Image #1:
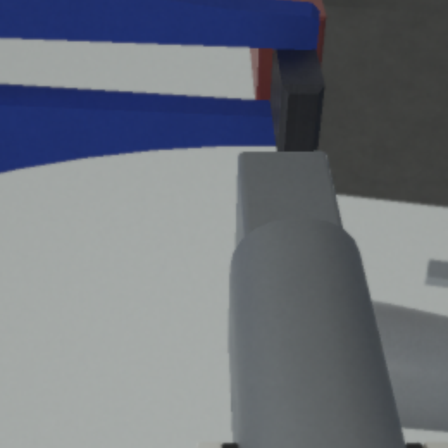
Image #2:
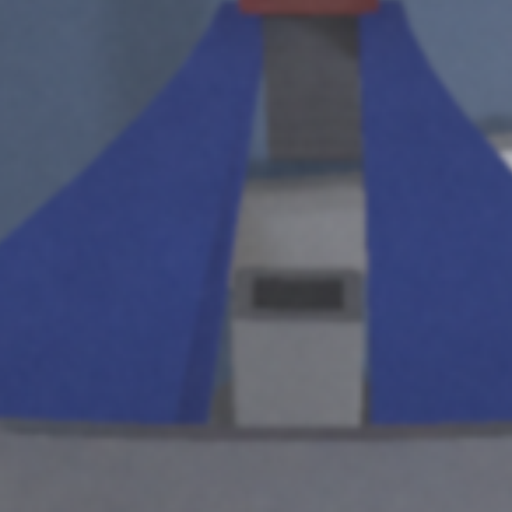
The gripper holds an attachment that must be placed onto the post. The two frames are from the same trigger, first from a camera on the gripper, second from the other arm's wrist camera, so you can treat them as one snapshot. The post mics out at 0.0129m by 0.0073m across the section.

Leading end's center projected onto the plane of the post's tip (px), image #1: (270, 140)
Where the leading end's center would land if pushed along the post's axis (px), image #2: (292, 171)
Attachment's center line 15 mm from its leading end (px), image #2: (298, 369)
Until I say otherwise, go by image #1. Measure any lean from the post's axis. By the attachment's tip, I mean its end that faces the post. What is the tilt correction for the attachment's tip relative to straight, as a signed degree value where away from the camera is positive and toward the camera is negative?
+2°
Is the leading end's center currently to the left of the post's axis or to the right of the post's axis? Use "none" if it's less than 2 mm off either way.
Left
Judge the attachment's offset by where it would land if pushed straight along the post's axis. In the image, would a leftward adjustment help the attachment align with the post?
No
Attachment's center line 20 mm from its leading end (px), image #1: (289, 286)
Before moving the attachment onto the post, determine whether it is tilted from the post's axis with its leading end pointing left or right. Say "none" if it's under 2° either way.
none
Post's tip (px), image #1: (300, 124)
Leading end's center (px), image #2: (298, 294)
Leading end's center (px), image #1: (278, 205)
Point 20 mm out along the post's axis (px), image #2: (318, 265)
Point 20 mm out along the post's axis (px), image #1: (311, 183)
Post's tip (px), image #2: (315, 152)
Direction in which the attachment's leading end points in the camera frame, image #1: [-0.01, -0.75, 0.67]
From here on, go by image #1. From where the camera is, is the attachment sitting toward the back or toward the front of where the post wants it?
back
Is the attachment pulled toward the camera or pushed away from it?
pushed
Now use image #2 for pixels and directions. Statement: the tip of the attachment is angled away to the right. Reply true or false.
true
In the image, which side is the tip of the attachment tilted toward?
Right
